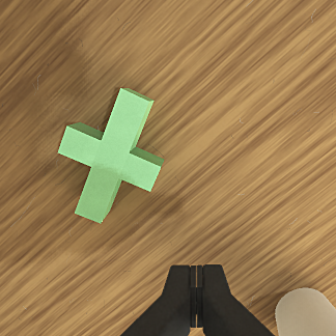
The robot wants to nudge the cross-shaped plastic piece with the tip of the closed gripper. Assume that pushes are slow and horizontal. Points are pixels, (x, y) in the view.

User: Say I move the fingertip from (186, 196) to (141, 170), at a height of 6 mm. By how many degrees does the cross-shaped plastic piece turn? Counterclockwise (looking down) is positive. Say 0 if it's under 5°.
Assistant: 0
